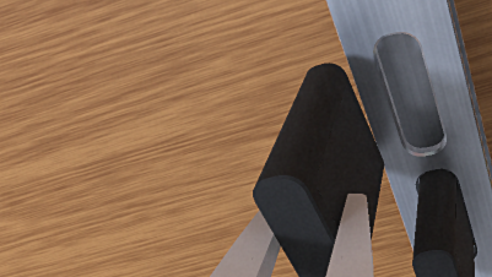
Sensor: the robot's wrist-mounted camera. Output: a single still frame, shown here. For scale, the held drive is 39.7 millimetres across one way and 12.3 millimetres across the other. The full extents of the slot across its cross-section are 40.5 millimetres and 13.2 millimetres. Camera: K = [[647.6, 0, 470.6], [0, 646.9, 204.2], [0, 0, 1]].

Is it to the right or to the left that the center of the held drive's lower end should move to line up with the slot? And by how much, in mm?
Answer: right, 17.3 mm
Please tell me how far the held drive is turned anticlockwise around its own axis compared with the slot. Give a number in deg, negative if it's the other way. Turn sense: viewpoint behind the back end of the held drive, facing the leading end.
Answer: +4
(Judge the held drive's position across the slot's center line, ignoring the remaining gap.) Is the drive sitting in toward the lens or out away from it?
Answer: out
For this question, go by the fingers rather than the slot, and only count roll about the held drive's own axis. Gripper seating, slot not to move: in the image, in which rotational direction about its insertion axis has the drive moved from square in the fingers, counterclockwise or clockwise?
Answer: Counterclockwise
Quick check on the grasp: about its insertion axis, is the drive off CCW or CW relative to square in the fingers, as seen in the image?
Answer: CCW
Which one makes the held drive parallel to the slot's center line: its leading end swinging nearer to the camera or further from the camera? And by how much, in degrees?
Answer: 0 degrees
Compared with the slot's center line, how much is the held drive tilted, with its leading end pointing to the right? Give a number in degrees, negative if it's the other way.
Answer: 0
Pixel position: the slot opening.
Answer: [411, 97]
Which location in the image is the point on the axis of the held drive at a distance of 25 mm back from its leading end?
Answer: [333, 168]
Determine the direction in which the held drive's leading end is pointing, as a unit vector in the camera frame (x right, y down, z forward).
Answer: [-0.02, -0.58, 0.81]
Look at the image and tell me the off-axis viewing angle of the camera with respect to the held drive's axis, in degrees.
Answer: 30 degrees
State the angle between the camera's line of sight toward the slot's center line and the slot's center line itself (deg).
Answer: 26 degrees
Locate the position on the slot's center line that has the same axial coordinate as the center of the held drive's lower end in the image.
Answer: [409, 110]
